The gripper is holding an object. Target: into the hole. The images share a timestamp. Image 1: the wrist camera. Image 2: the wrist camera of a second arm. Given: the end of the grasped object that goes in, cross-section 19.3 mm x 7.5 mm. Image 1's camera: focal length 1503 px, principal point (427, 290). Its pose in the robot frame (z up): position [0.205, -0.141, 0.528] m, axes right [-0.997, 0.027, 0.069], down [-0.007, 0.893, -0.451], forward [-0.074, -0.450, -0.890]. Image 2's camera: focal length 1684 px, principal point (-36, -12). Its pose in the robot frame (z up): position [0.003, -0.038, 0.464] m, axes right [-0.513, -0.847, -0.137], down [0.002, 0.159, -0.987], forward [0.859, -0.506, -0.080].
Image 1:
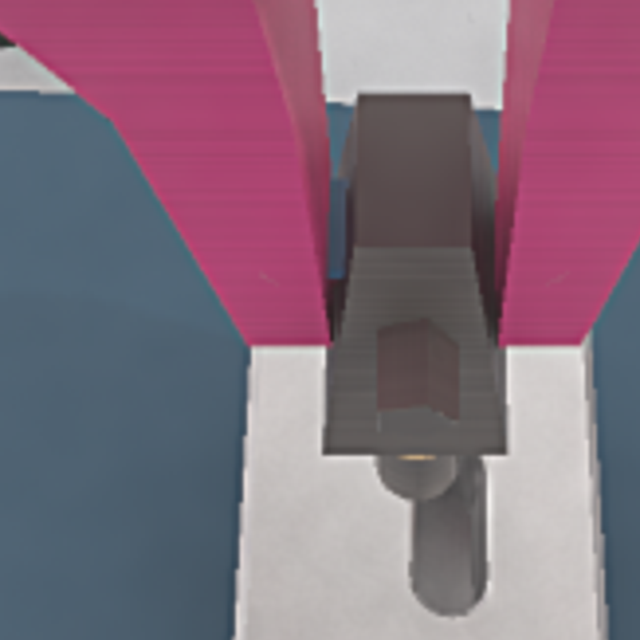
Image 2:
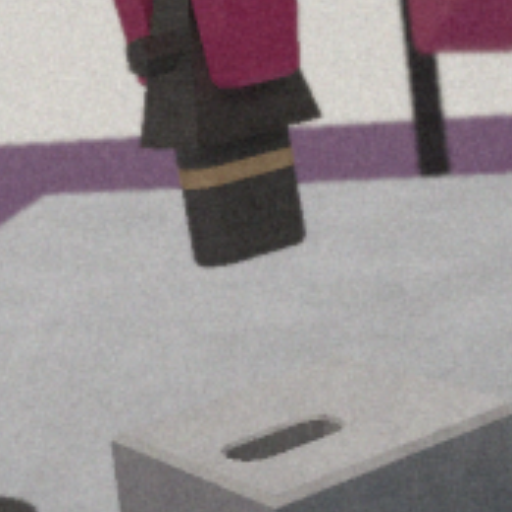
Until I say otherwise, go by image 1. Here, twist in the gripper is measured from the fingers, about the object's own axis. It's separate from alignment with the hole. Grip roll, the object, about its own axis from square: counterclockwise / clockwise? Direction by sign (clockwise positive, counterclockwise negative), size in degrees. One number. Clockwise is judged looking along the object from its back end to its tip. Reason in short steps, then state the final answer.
Across its tip, its midline runs from (378, 404) to (455, 404)
Square in the fingers, that would run from (378, 404) to (455, 404)
So it's rolled about 0°
Answer: 0
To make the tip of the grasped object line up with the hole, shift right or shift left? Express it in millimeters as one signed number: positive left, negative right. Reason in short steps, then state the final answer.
Tip at (417, 404), hole at (451, 521)
Gap along the axis ≈ 26.2 mm
Pushed straight in, it lands at (402, 498)
Its miss has a component of 53.4 px left
Scale that way ≈ 9.32 px/mm
Offset = 53.4 / 9.32 = 5.7 mm
Answer: -5.7
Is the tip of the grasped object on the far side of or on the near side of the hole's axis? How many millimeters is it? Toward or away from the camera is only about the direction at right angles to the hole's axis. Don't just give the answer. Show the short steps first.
Image 1: tip at (417, 404), hole at (451, 521)
Image 2: tip at (251, 252), hole at (283, 437)
Let g be the gap along the axis, d the offset away from image 1's camera, and s the offset to the right in image 1
s ≈ -5.7 mm
In image 1 it looks 9.4 mm out along the axis: 0.32 g + 0.95 d + 0.05 s = 9.4
In image 2 it looks 26.5 mm out along the axis: 0.94 g + 0.16 d - 0.31 s = 26.5
Solving: g = 26.1 mm, d = 1.4 mm
Answer: far side, 1.4 mm
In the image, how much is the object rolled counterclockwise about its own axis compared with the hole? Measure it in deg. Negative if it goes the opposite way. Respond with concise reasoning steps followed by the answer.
Across its tip, its midline runs from (378, 404) to (455, 404)
Matched to the hole, that would run from (378, 404) to (455, 404)
So it's rolled about 0°
Answer: 0
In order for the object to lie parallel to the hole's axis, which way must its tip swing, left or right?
left
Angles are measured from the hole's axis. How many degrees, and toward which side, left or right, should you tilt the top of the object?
4 degrees, right
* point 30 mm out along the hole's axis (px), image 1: (479, 416)
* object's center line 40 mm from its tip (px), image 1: (413, 180)
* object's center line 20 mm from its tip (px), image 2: (228, 118)
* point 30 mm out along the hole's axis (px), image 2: (258, 235)
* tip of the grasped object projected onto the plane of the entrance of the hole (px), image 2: (273, 424)
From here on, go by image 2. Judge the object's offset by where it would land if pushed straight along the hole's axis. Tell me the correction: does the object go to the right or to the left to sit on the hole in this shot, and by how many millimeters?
To the right, 1.3 millimeters
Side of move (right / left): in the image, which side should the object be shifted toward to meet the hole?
Right
